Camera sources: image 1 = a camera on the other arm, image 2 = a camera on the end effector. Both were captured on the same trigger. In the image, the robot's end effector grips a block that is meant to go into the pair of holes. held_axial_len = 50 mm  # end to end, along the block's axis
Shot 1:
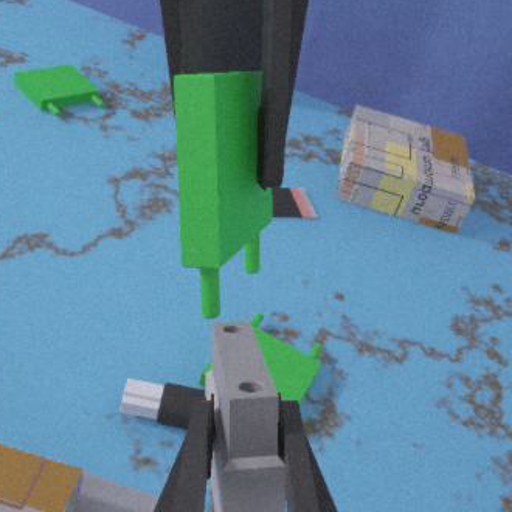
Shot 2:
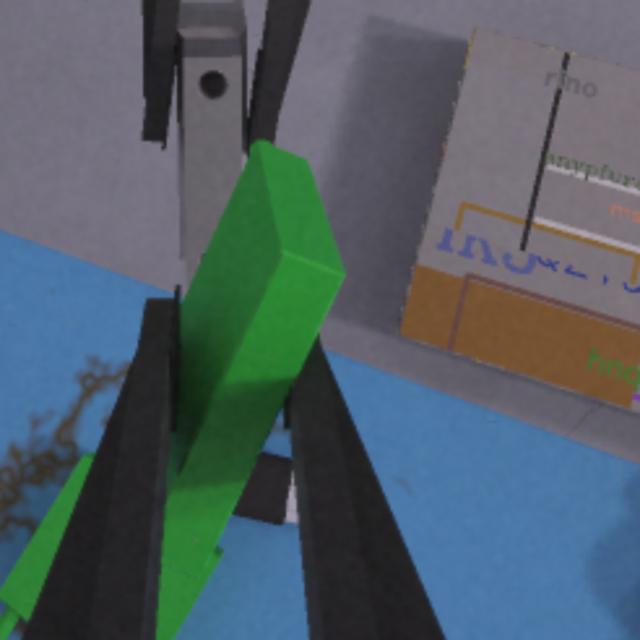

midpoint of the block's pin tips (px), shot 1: (233, 292)
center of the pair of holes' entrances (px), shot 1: (240, 354)
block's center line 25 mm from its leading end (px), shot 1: (230, 187)
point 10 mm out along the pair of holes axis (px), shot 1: (241, 313)
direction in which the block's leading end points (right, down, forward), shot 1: [0.01, 0.98, 0.20]
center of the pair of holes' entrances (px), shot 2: (213, 174)
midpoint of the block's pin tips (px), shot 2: (221, 237)
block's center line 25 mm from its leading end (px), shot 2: (229, 313)
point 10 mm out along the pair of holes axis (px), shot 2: (214, 197)
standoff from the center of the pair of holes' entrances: 13.1 mm
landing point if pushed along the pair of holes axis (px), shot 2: (220, 205)
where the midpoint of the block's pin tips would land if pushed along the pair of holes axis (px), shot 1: (233, 345)
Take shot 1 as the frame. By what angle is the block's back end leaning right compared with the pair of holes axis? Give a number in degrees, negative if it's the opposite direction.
-1
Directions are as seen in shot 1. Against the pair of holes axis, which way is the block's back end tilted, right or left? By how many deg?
1° left
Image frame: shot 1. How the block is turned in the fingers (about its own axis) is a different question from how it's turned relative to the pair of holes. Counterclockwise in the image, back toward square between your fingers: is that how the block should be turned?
Yes
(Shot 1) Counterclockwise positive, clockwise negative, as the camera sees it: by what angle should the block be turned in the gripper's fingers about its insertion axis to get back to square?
25°
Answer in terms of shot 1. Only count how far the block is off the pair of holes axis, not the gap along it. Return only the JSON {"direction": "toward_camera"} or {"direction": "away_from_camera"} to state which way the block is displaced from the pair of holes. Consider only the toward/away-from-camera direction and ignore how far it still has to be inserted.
{"direction": "away_from_camera"}
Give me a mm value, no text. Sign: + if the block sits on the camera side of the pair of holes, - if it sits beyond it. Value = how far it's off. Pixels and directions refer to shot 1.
-5.4
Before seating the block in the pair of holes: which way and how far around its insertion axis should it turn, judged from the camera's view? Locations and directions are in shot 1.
counterclockwise 25°
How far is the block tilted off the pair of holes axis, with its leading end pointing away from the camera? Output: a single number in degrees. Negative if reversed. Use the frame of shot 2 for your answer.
0
